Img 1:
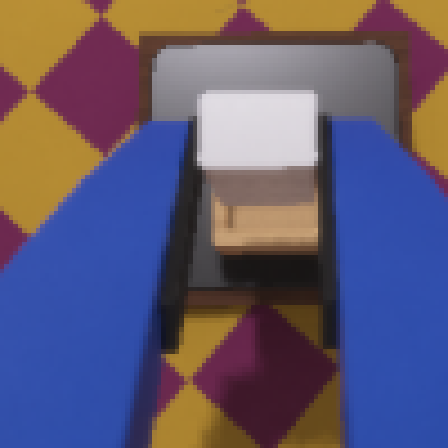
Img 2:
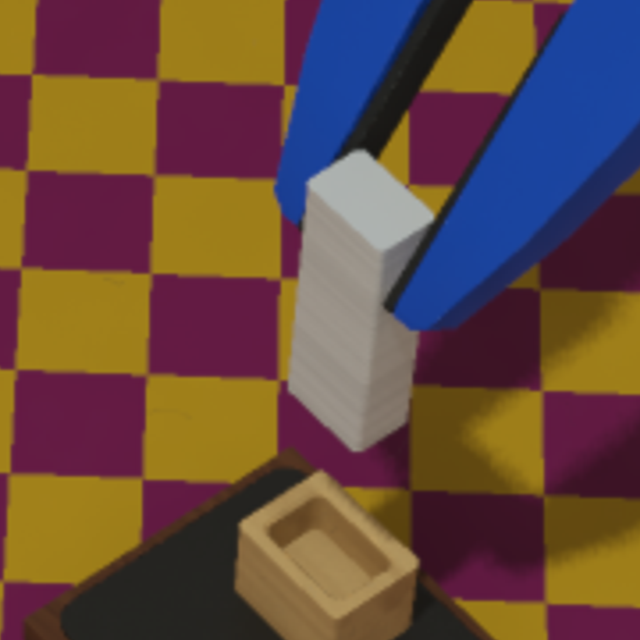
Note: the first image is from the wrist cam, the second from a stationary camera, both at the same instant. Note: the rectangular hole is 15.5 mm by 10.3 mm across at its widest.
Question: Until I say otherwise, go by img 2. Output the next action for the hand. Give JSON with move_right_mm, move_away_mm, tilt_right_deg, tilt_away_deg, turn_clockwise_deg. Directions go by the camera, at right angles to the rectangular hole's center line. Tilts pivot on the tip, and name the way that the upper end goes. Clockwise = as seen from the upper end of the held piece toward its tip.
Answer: {"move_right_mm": -0.3, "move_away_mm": 0.2, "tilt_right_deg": 0, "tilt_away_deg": 0, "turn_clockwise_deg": 0}
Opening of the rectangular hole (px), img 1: x=273, y=199
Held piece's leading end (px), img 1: x=266, y=174
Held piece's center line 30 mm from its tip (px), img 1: x=260, y=141
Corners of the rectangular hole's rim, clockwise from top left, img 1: x=228, y=169, x=319, y=167, x=320, y=229, x=227, y=231
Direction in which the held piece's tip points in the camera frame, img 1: [-0.03, 0.32, 0.95]
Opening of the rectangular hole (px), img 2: x=329, y=544
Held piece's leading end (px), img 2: x=347, y=403
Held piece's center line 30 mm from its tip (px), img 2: x=365, y=249
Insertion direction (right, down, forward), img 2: [-0.01, 0.52, 0.85]
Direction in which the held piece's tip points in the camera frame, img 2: [-0.01, 0.52, 0.85]
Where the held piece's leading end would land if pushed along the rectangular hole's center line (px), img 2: x=330, y=545
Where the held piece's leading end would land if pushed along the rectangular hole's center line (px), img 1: x=271, y=199
